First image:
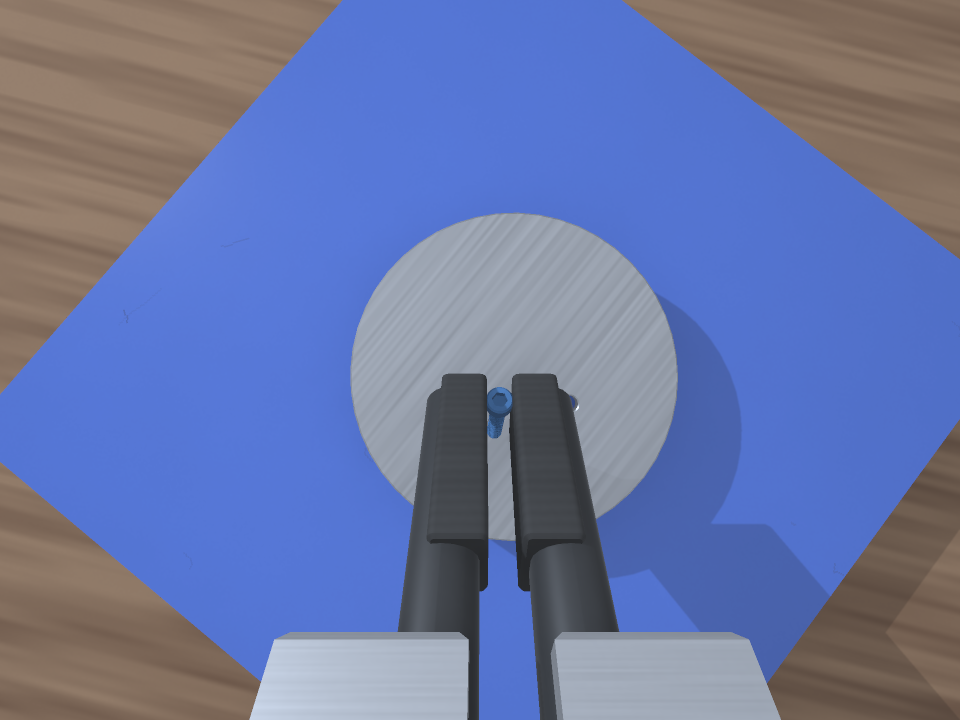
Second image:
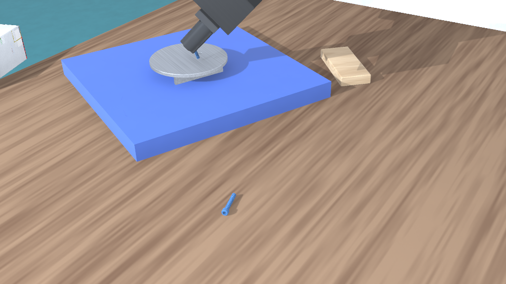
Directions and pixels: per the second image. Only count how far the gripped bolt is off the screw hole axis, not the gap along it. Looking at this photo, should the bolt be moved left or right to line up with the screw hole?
It should be moved right.
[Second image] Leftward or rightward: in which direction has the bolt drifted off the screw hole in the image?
Leftward
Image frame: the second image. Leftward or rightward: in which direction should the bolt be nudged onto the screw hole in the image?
Rightward
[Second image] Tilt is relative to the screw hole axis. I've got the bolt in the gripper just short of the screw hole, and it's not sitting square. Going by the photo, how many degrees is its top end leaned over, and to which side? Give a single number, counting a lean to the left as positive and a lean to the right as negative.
19.2°
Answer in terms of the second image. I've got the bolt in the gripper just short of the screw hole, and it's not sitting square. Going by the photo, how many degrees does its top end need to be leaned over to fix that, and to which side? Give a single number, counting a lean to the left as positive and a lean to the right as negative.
-19.2°
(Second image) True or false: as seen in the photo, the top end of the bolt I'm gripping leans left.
True
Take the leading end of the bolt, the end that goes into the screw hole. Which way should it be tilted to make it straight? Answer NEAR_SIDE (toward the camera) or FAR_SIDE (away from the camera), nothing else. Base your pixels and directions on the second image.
FAR_SIDE
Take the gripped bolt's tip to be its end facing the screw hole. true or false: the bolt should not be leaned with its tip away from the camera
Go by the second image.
false
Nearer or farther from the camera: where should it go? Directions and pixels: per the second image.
farther
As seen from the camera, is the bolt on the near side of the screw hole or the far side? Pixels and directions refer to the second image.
near
